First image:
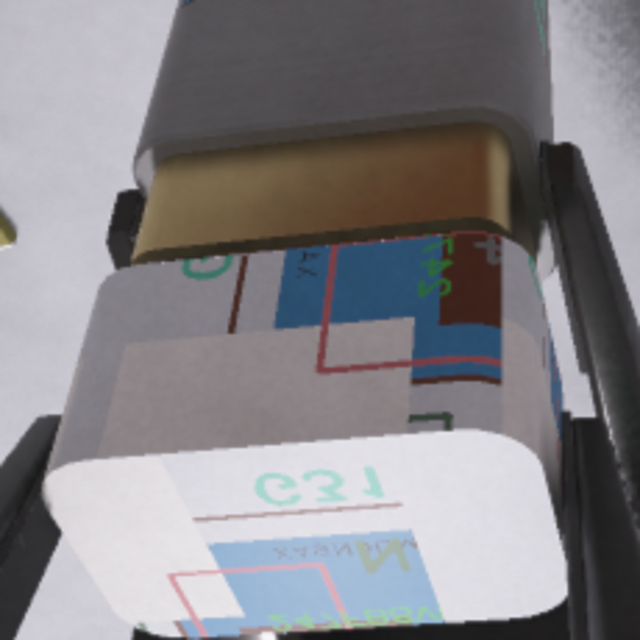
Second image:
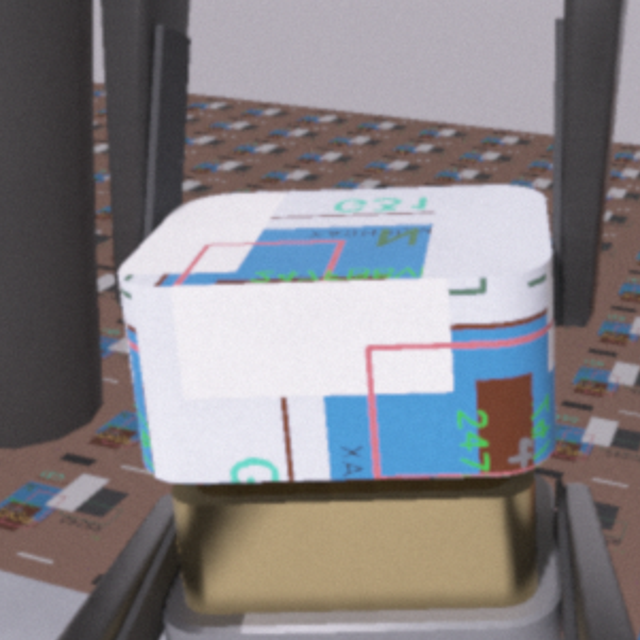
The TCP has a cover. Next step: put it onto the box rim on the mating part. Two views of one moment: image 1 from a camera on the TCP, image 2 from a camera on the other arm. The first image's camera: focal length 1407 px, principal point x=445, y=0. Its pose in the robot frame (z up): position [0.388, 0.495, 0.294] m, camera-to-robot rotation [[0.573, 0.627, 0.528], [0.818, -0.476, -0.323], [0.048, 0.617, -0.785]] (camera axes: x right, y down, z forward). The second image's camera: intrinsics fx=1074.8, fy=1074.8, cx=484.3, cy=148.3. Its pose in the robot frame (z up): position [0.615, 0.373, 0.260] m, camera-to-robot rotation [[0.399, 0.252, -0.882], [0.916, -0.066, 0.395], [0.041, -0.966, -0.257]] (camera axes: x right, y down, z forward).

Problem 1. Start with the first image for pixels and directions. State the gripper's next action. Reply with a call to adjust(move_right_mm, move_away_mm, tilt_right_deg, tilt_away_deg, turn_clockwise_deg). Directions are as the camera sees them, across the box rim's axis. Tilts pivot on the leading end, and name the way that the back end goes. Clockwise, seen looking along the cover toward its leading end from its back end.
adjust(0.0, 0.1, 0, 0, 0)

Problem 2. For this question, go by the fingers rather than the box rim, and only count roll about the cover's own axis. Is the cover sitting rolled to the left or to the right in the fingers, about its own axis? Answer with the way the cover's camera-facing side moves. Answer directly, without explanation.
Left
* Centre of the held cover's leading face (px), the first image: x=335, y=346
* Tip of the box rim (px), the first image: x=338, y=316
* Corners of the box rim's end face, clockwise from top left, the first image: x=118, y=252, x=506, y=213, x=543, y=375, x=194, y=405
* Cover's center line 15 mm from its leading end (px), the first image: x=322, y=460
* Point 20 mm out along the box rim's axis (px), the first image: x=322, y=465
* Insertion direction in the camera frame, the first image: [0.03, -0.63, 0.78]
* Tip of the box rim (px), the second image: x=363, y=437
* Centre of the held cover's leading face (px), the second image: x=361, y=407
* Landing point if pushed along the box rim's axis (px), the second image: x=363, y=437
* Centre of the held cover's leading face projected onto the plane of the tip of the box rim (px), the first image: x=338, y=316
